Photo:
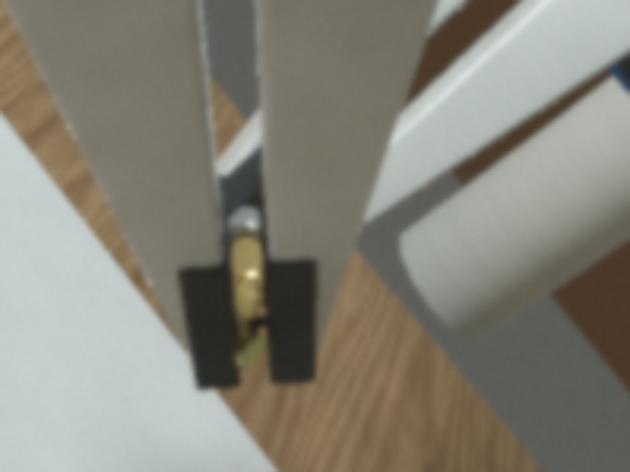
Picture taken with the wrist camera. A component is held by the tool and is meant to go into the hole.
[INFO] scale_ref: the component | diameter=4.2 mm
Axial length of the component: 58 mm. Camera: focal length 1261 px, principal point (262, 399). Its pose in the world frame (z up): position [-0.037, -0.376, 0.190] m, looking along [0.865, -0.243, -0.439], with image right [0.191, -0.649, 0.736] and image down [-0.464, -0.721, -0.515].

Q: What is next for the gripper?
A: It's lined up and straight, so guide it straight in.
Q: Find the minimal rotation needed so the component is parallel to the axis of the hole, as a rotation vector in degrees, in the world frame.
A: [0, 0, 0]
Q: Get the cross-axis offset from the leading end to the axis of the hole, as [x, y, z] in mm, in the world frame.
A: [0.0, 0.1, -0.1]
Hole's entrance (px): (245, 248)
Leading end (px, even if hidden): (246, 249)
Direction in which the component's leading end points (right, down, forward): [-0.02, -0.30, 0.95]
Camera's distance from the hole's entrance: 19.2 cm
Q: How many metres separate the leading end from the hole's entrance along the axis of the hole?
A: Can't tell exactly from nearly end-on: probably 0.0000 to 0.0080 m. A side view would help.
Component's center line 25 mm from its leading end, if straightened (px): (248, 285)
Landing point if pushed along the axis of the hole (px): (246, 248)
